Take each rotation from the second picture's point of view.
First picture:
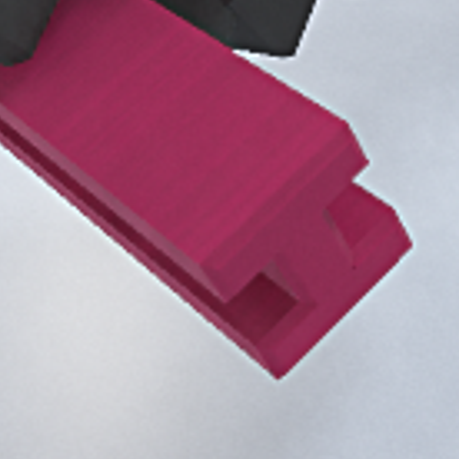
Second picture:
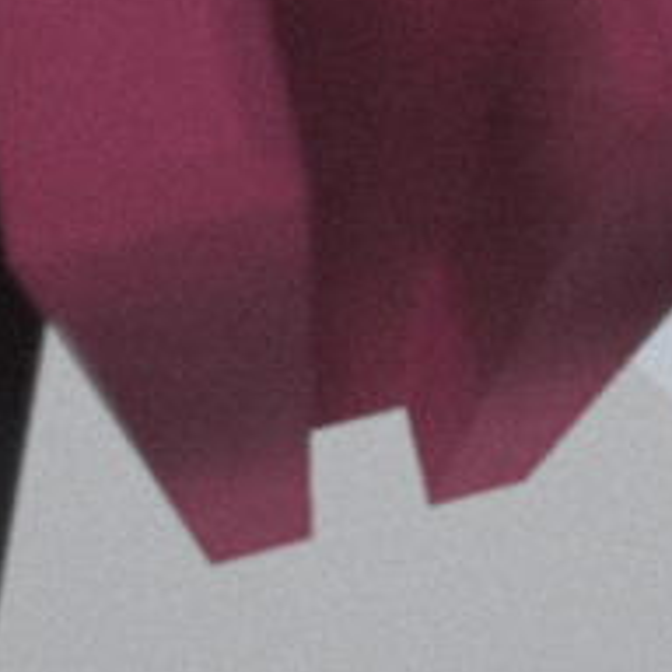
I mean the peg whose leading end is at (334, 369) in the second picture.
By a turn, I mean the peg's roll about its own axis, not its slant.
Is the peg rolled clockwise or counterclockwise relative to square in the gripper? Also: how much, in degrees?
14 degrees counterclockwise
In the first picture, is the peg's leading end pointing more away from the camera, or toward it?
toward
